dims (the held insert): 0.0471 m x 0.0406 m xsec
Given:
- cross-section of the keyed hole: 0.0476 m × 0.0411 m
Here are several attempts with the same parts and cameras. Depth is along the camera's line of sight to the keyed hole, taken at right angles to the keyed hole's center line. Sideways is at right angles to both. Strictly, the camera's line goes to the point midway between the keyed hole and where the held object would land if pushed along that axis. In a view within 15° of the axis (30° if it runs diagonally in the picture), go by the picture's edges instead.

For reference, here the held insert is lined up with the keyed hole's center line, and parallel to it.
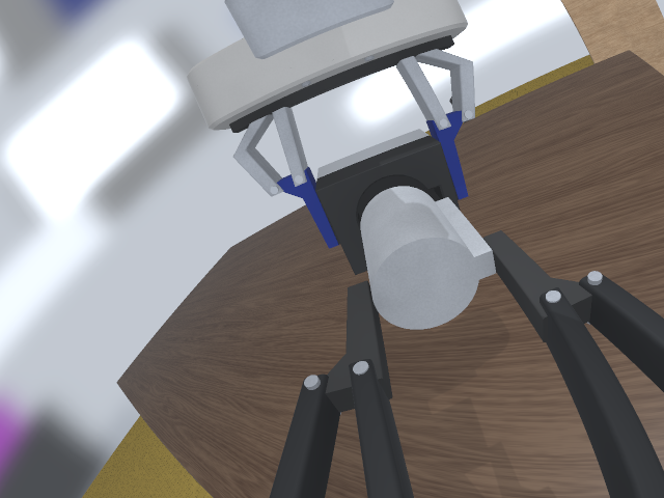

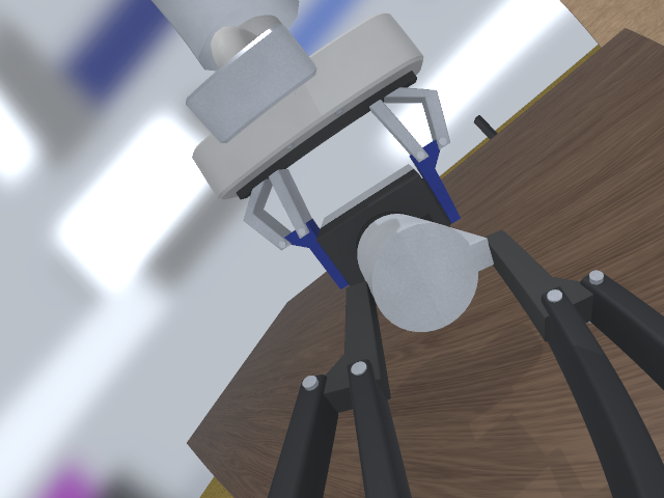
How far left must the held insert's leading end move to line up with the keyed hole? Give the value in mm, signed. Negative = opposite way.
1.3

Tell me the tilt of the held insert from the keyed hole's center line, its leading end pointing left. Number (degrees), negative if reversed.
9

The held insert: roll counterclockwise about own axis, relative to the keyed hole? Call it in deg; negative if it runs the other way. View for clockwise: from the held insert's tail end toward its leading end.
-12

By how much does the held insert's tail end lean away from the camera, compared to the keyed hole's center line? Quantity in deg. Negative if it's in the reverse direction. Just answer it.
-10

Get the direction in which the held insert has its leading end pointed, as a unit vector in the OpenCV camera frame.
[-0.02, -0.16, 0.99]

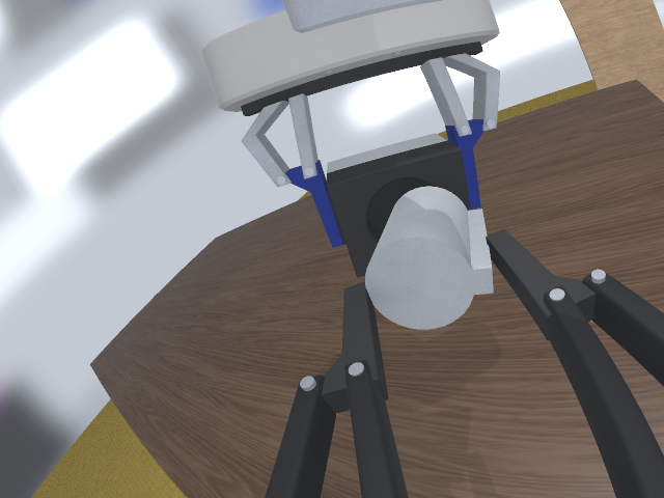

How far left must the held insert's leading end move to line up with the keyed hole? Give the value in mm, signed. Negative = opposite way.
8.3

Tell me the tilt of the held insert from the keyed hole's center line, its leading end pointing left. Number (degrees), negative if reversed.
-16

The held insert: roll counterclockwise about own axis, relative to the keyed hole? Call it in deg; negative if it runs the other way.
0

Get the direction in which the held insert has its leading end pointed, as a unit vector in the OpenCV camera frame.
[0.32, -0.48, 0.82]

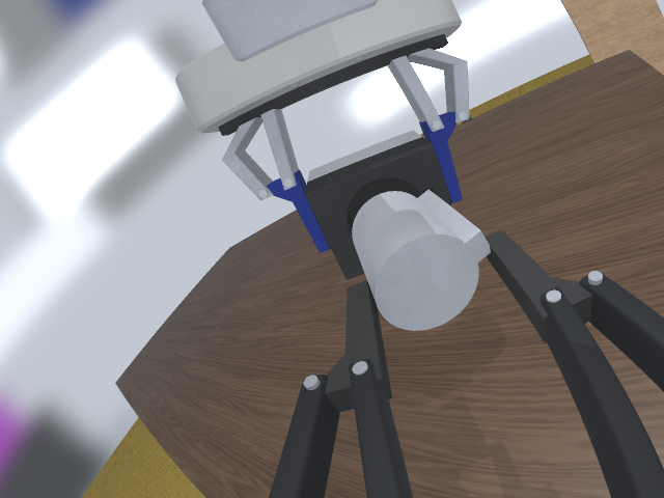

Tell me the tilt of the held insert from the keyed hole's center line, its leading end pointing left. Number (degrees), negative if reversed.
6

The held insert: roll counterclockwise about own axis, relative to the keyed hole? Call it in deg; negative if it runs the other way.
16

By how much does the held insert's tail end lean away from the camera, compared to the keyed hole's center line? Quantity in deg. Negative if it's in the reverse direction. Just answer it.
-1

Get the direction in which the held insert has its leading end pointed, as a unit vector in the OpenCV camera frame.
[-0.09, -0.42, 0.90]

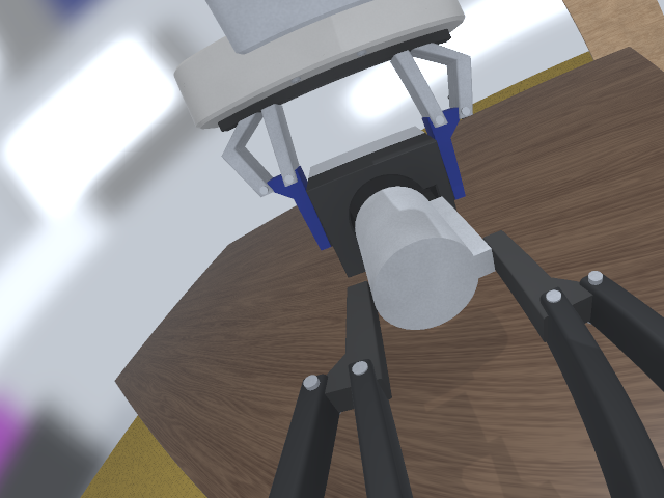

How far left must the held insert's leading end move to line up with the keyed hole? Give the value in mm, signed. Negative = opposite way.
0.5

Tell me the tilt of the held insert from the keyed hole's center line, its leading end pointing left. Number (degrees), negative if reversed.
3

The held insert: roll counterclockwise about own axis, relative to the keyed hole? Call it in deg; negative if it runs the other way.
0

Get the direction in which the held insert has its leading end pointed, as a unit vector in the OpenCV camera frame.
[-0.06, -0.48, 0.88]

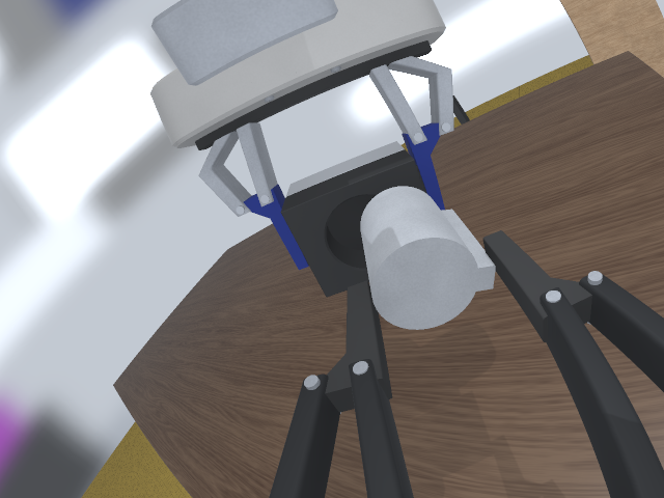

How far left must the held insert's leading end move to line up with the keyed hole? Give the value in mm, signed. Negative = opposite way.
17.7

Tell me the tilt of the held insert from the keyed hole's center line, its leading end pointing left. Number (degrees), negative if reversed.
0

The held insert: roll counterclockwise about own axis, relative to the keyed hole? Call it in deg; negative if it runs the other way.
-15

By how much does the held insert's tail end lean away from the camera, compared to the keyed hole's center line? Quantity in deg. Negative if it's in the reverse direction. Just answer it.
0

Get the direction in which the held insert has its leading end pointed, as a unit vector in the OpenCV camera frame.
[0.00, -0.48, 0.88]

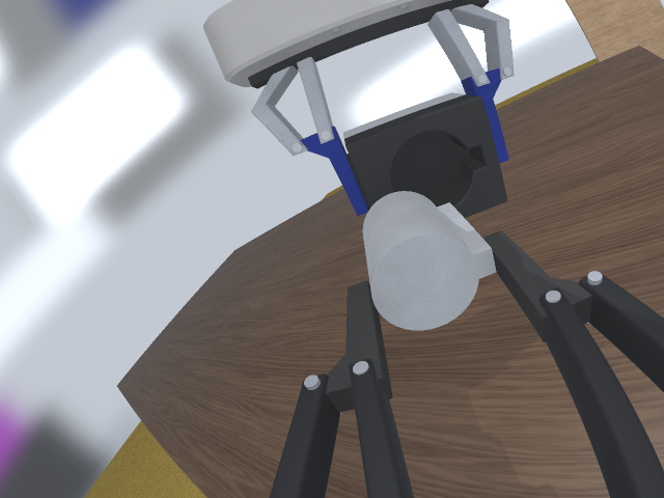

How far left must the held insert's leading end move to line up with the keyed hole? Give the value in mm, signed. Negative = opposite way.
-13.3

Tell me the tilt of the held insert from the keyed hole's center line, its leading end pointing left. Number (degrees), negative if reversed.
-1

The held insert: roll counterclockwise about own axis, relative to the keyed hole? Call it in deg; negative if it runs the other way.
0

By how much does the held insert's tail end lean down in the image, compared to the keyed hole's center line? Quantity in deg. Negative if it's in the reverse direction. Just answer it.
-2

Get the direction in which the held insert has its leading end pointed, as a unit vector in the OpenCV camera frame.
[0.03, -0.43, 0.90]

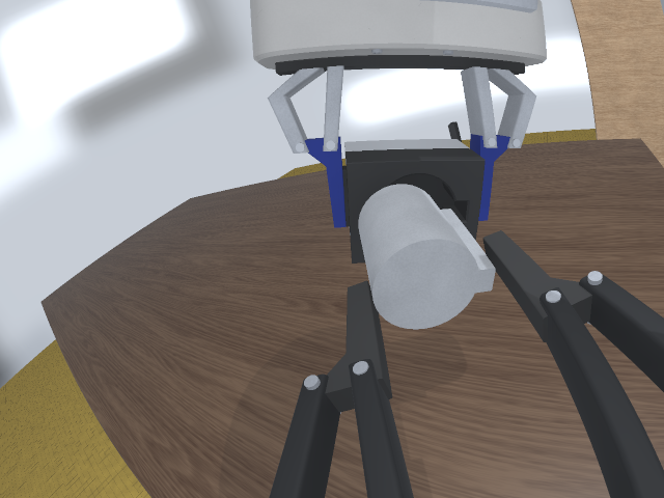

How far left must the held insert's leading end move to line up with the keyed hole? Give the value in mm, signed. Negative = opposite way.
-10.3

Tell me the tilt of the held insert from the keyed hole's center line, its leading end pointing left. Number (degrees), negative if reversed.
2

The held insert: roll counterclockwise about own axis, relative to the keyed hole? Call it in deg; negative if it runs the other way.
2

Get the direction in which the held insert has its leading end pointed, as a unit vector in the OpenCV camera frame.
[-0.03, -0.51, 0.86]
